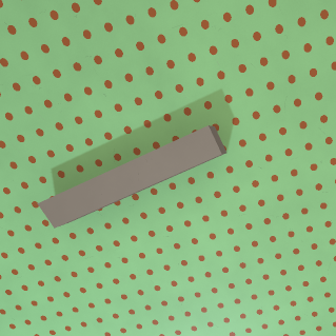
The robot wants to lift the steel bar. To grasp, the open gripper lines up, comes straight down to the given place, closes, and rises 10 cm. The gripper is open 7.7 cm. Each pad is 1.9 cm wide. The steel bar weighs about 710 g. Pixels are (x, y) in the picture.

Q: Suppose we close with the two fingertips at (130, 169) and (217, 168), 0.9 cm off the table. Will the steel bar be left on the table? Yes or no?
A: Yes
